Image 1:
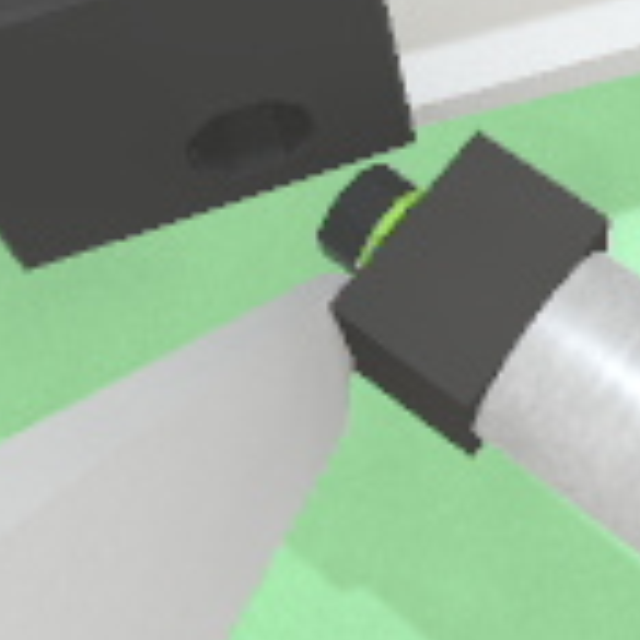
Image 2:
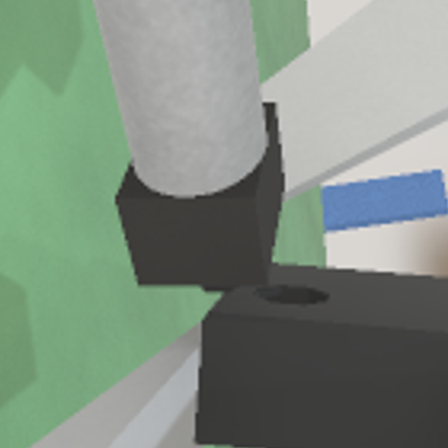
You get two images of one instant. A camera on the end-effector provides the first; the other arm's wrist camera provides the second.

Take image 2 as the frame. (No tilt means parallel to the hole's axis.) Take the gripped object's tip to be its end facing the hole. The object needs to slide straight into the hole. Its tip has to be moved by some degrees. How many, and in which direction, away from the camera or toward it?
33 degrees, toward the camera.
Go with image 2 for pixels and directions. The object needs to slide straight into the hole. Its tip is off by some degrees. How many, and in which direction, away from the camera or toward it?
33 degrees, away from the camera.
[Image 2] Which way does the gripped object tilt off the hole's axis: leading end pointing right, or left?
right
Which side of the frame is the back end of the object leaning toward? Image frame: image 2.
Left
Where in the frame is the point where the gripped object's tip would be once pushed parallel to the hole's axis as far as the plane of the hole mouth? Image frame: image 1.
(338, 167)
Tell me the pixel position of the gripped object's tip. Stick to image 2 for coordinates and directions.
(223, 269)
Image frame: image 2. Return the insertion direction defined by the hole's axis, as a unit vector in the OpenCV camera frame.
[-0.07, 1.00, 0.03]
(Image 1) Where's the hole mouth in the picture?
(252, 140)
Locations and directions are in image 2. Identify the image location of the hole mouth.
(291, 294)
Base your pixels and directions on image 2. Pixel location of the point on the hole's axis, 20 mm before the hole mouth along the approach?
(302, 146)
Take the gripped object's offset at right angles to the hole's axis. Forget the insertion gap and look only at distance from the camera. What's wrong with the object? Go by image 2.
Too close to the camera.
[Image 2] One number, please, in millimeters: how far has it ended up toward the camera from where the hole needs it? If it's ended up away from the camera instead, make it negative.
+4.5 mm
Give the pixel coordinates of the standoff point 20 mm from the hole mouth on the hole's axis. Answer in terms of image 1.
(314, 367)
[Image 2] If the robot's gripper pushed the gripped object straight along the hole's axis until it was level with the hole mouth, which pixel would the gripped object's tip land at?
(221, 299)
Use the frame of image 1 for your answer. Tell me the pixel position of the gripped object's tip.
(349, 205)
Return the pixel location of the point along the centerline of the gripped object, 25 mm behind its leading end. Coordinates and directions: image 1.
(592, 377)
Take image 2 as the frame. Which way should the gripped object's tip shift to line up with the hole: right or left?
right
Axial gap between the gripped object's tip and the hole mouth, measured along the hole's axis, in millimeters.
3.9 mm
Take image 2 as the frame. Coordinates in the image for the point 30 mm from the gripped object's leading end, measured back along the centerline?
(187, 72)
